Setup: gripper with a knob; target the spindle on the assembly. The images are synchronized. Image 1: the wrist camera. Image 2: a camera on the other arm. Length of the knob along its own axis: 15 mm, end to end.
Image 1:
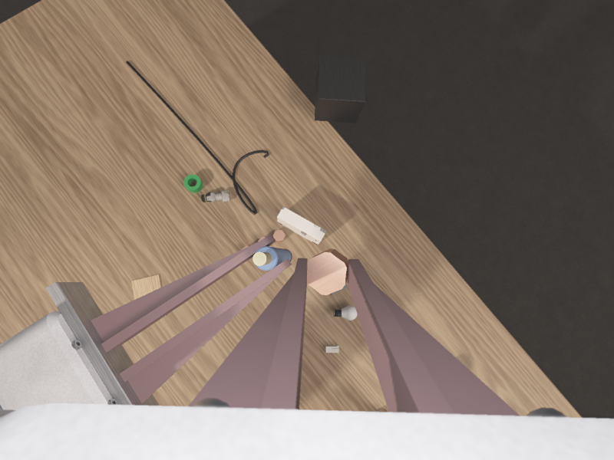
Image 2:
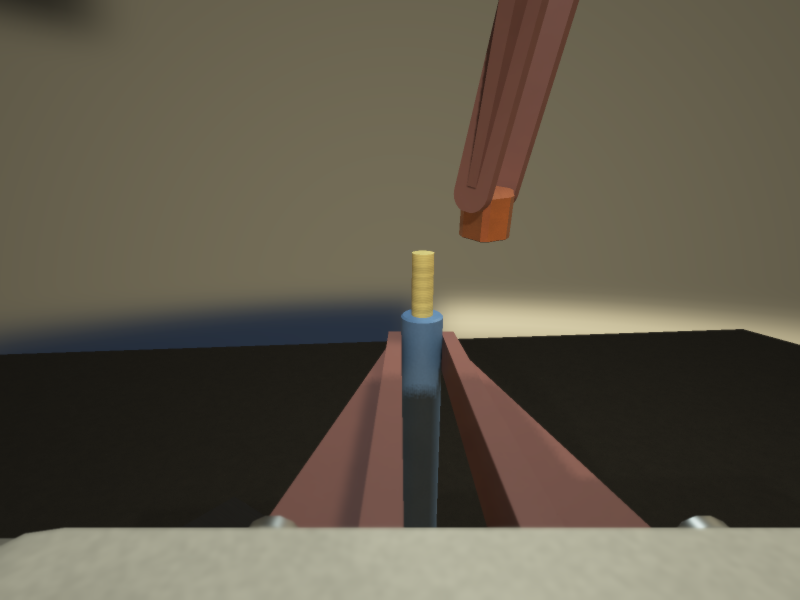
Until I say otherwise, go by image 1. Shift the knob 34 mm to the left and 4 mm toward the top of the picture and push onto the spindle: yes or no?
No. Swing the knob's rear end 11 degrees to the right and 7 degrees toward the top of the picture, pivoting on its leading end. Then make that move, and guide it straight on.
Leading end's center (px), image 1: (330, 268)
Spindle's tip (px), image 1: (259, 258)
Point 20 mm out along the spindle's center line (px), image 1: (251, 259)
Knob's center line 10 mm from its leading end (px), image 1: (327, 271)
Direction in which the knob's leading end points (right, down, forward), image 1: [0.21, -0.05, 0.98]
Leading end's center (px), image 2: (483, 233)
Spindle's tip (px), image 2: (423, 252)
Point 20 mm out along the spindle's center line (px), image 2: (424, 183)
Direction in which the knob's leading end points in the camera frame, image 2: [0.01, 0.86, 0.50]
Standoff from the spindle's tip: 2 mm
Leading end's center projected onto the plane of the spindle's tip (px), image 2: (483, 239)
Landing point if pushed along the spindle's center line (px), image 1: (330, 267)

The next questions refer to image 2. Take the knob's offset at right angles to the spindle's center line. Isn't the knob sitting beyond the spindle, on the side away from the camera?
Yes

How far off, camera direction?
29 mm too far from the camera.
